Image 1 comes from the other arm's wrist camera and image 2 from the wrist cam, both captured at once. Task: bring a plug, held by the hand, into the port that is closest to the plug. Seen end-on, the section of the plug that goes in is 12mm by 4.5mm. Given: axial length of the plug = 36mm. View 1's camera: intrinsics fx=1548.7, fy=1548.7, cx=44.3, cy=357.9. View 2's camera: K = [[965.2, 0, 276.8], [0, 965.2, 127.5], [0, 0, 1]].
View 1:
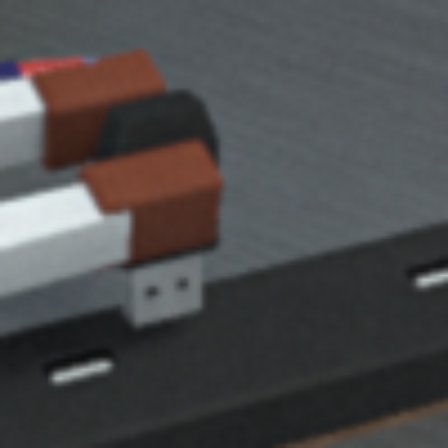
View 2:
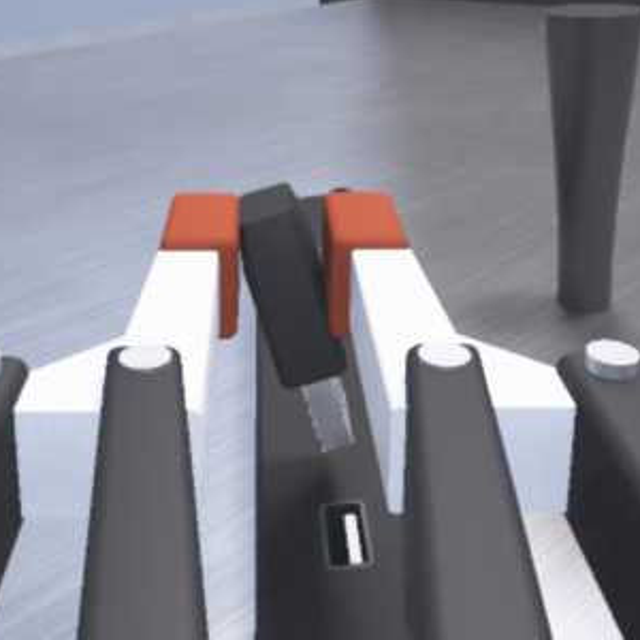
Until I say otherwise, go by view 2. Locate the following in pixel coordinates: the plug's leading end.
[335, 426]
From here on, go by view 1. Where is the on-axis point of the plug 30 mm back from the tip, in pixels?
[157, 143]
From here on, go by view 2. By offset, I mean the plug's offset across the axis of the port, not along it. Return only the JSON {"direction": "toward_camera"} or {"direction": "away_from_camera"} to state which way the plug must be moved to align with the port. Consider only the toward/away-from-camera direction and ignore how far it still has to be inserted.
{"direction": "toward_camera"}
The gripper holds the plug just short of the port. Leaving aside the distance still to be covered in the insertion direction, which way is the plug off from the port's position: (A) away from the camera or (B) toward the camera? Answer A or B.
A
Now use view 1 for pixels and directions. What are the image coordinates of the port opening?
[79, 364]
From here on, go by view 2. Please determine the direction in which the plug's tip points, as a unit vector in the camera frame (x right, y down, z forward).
[0.29, 0.93, 0.24]
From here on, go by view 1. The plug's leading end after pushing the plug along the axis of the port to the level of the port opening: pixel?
[161, 345]
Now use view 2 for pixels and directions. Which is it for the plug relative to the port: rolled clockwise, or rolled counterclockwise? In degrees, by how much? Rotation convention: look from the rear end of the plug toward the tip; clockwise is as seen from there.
0.0 degrees
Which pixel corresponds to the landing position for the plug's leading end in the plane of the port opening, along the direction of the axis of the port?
[340, 471]
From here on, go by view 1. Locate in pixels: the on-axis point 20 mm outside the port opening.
[79, 271]
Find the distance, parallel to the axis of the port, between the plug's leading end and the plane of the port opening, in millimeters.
7 mm
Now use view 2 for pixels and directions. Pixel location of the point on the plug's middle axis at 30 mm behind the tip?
[276, 242]
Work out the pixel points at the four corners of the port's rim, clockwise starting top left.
[324, 506], [359, 502], [369, 563], [330, 567]
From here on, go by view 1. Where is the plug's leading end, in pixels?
[163, 311]
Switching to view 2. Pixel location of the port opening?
[345, 533]
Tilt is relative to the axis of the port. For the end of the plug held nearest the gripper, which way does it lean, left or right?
left
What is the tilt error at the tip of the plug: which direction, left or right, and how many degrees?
Right, 9.9°
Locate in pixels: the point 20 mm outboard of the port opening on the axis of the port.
[330, 400]
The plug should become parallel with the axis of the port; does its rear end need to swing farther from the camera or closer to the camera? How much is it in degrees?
Closer, 0.1 degrees
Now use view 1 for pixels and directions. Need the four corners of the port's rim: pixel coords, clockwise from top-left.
[38, 363], [110, 344], [121, 365], [48, 384]
